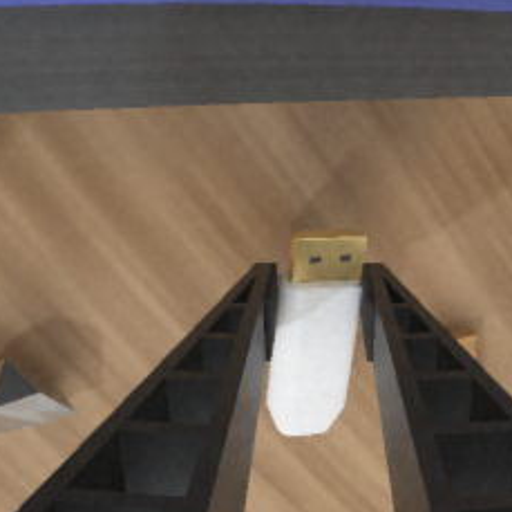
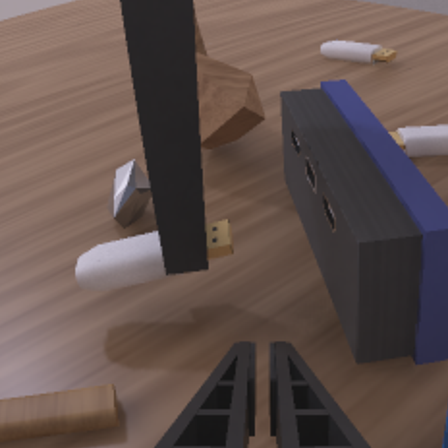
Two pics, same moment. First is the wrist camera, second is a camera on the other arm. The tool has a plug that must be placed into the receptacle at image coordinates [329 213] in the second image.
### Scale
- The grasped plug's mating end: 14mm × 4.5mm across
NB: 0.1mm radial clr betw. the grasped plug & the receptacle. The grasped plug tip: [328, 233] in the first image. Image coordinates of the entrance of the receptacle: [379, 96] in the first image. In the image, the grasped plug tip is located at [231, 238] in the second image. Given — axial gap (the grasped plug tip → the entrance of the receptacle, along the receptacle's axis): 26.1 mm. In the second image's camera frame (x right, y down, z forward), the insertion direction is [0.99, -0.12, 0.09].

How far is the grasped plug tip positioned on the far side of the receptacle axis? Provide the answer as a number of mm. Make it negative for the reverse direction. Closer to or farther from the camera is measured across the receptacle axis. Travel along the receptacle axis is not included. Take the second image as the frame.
9
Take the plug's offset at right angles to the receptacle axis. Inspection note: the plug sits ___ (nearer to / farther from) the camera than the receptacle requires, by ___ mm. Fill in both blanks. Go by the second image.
Farther from, 9 mm
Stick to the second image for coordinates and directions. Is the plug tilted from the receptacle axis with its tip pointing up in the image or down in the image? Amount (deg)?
6 degrees up
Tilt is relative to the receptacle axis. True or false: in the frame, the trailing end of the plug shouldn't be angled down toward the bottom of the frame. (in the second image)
True
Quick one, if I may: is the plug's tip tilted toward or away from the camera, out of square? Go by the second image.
Toward
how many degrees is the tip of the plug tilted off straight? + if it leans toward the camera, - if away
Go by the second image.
+8°
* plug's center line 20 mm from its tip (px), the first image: [316, 327]
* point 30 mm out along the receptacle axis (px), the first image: [377, 260]
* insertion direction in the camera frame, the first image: [0.00, -0.99, -0.14]
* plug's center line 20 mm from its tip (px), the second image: [161, 254]
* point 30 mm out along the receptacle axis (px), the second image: [217, 226]
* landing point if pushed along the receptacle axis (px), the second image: [324, 226]
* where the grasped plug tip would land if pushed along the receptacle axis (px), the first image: [328, 94]
